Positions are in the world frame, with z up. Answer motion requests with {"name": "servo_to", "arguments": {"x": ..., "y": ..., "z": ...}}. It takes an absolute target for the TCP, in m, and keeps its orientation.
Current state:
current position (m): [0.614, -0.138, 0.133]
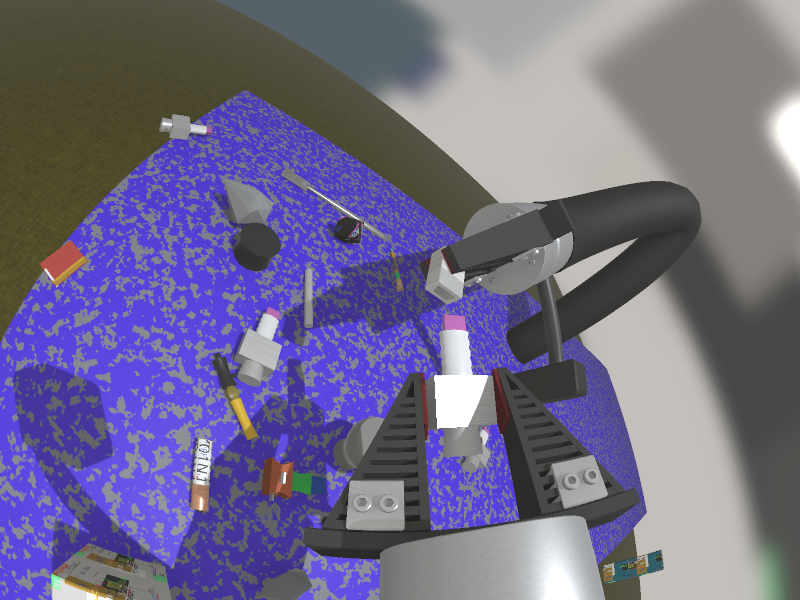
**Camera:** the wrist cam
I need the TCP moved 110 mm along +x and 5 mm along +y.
{"name": "servo_to", "arguments": {"x": 0.724, "y": -0.133, "z": 0.133}}
